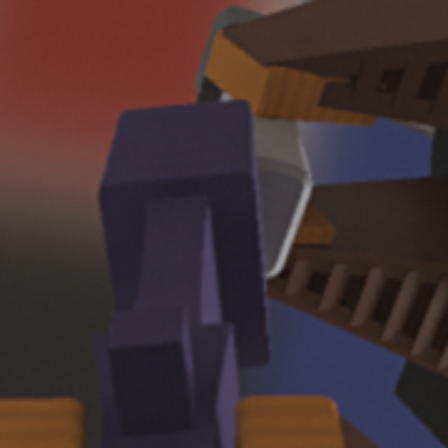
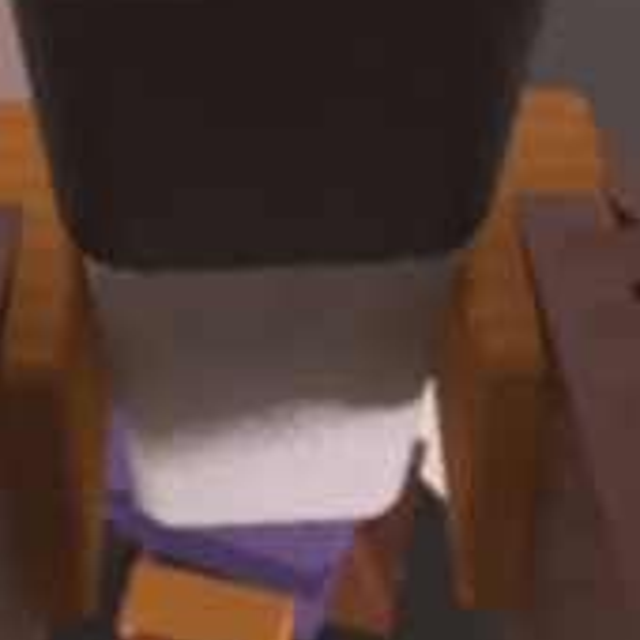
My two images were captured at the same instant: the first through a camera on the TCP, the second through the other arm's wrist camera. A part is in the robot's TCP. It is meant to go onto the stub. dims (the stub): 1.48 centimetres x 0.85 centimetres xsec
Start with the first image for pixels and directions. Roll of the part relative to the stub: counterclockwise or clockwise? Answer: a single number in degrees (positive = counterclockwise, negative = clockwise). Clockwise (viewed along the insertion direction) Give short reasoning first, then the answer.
Across its leading end, its midline runs from (129, 196) to (258, 185)
Matched to the stub, that would run from (131, 173) to (255, 207)
So it's rolled about 22° counterclockwise
Answer: 22
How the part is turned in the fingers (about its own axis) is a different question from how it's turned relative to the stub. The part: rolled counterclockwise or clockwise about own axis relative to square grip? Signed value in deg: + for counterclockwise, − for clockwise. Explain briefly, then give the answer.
Across its leading end, its midline runs from (129, 196) to (258, 185)
Square in the fingers, that would run from (129, 189) to (258, 192)
So it's rolled about 7° counterclockwise
Answer: 7
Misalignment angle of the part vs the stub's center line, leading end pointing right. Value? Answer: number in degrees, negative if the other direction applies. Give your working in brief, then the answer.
Leading end at (193, 190)
30 mm back along its center line: (184, 318)
If it were straight, that would be at (199, 322)
The difference has a component of 14.5 px left
At about 11.3 px/mm, that's 14.5 / 11.3 = 1.3 mm
Its rear end leans asin(1.3 / 30) = 2° that way, so its leading end points right
Answer: 2
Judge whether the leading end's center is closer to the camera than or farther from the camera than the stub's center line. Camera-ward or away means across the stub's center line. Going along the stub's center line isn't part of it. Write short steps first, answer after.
The first image: leading end at (193, 190), stub at (262, 222)
The second image: leading end at (227, 316), stub at (267, 453)
Let g be the gap along the axis, d the offset away from the first image's camera, and s the offset to the right in the first image
s ≈ -7.2 mm
In the first image it looks -4.7 mm out along the axis: 0.42 g + 0.91 d + 0.06 s = -4.7
In the second image it looks -2.4 mm across the axis (right is positive): 0.95 d - 0.32 s = -2.4
Solving: g = 0.6 mm, d = -5.0 mm
Answer: Closer
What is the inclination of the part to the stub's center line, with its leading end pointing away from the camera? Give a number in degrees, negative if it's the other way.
1
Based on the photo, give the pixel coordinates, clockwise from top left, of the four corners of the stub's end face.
(252, 165), (307, 180), (271, 277), (218, 263)
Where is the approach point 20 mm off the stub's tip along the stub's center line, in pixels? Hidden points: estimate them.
(275, 306)
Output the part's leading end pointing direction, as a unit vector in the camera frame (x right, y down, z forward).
[0.00, -0.62, 0.78]
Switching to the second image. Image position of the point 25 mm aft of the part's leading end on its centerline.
(232, 434)
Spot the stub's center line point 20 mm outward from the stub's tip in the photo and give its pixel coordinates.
(265, 546)
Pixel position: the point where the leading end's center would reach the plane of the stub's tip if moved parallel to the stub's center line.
(227, 312)
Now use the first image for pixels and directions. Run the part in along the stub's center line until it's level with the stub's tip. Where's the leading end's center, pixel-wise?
(193, 188)
